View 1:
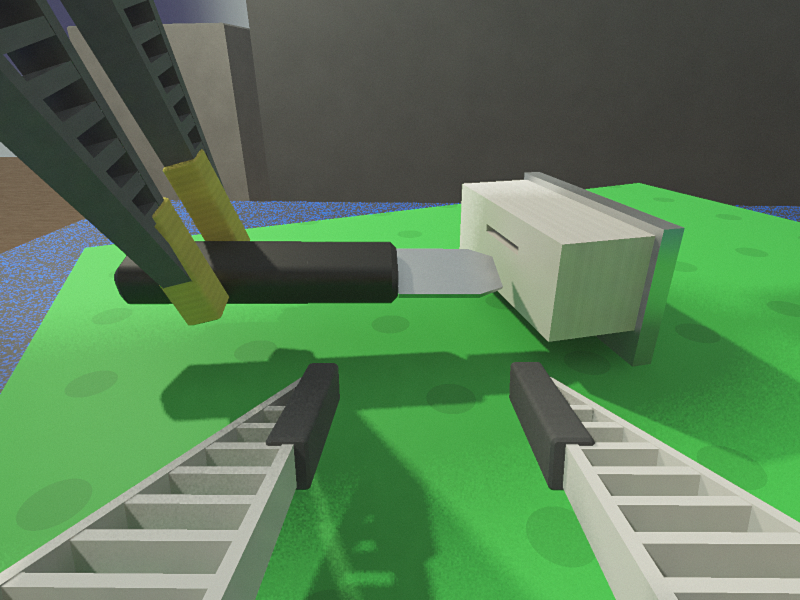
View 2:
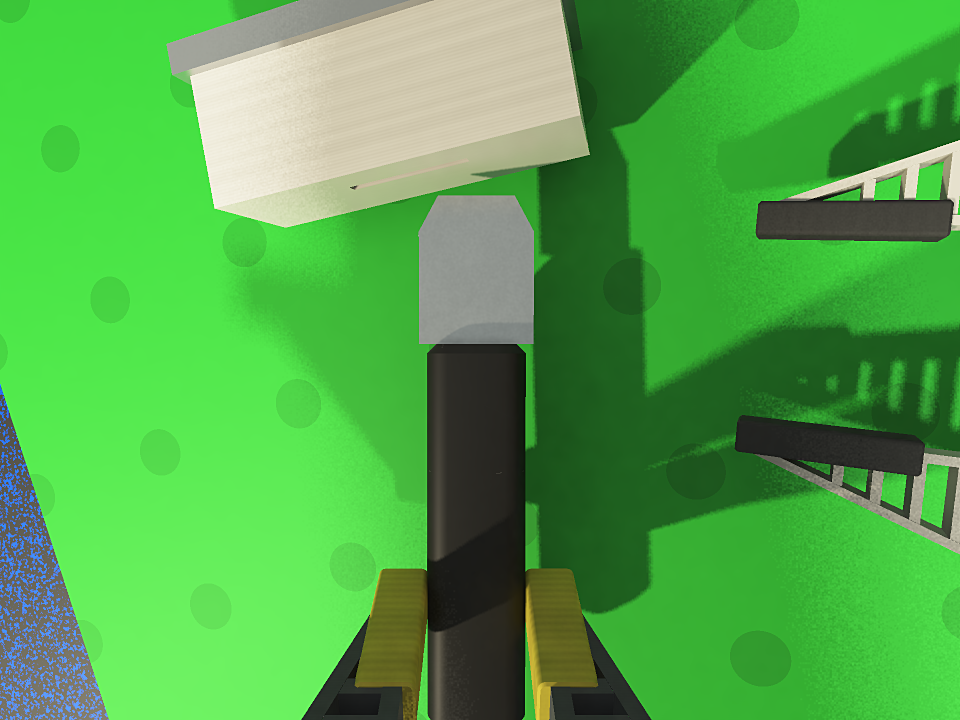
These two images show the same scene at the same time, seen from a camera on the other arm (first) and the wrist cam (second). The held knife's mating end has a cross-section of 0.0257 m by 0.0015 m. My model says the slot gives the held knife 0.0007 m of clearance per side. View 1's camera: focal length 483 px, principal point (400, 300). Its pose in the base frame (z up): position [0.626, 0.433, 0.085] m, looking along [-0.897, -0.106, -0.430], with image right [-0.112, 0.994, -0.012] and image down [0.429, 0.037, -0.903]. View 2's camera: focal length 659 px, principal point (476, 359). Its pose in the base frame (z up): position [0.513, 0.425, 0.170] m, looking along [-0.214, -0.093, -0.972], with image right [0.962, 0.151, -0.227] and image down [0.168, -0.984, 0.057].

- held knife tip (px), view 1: (497, 271)
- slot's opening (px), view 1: (501, 238)
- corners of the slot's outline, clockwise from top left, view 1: (486, 223), (518, 246), (517, 255), (486, 231)
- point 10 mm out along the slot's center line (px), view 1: (474, 240)
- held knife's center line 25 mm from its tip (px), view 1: (421, 271)
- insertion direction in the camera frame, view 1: [0.97, -0.11, 0.20]
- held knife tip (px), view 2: (476, 196)
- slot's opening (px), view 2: (408, 174)
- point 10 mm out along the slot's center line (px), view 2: (416, 219)
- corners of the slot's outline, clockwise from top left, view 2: (349, 187), (466, 158), (469, 161), (354, 189)
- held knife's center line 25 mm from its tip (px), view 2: (476, 308)
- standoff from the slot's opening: 6 mm
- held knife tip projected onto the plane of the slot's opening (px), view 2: (471, 168)
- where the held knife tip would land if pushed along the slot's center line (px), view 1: (514, 270)
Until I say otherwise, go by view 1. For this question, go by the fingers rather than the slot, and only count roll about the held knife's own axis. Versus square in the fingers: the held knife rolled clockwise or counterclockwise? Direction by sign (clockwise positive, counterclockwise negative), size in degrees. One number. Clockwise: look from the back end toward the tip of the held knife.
0
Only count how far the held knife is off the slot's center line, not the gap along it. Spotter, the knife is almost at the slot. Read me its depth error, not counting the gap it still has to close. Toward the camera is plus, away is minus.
+9 mm
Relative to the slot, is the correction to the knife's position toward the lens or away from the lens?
Away from the lens
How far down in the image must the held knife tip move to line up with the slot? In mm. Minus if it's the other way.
-11
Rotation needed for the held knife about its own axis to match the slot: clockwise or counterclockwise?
counterclockwise
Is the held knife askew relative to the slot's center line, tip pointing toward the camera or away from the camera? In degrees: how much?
9 degrees toward
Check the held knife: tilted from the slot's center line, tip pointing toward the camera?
yes
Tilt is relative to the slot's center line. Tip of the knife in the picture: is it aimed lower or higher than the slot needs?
lower
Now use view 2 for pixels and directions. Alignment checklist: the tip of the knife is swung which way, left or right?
right
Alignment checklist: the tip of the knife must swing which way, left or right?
left
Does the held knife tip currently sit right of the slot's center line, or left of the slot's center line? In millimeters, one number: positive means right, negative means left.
14
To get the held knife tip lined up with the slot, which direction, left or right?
left
